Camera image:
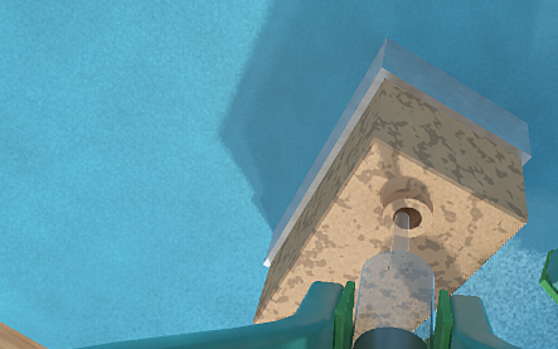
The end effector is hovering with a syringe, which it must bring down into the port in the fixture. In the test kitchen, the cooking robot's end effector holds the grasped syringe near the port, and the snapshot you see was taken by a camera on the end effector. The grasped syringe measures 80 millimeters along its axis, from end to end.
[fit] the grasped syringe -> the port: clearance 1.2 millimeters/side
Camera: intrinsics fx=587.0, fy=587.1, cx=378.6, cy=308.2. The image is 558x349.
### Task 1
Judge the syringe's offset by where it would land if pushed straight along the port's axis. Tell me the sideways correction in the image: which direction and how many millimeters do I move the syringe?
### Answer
Right, 1 mm
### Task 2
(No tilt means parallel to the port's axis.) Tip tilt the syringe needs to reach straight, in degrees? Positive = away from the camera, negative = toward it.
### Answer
-3.7°
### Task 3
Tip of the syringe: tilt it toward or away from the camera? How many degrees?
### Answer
Toward, 3.7°
